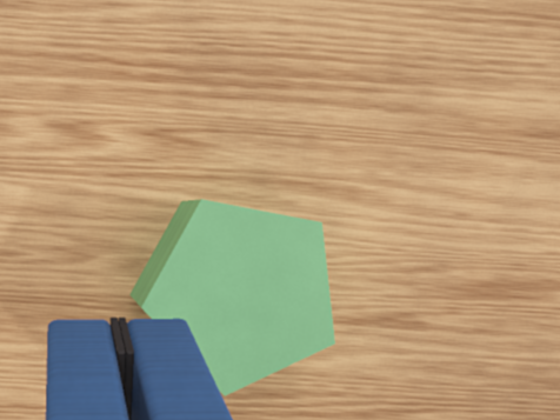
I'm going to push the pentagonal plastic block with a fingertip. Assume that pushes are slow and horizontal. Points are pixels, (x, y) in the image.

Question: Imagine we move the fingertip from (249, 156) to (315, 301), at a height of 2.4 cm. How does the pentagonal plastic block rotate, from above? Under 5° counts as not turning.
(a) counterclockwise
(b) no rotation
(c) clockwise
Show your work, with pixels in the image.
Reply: In the image, it goes mostly down.
The center of mass is at (231, 288). Projected to the push's height, it's at (239, 291).
The push's line passes right of the center of mass.
Pushing down, right of the center of mass, turns it clockwise.
Answer: c
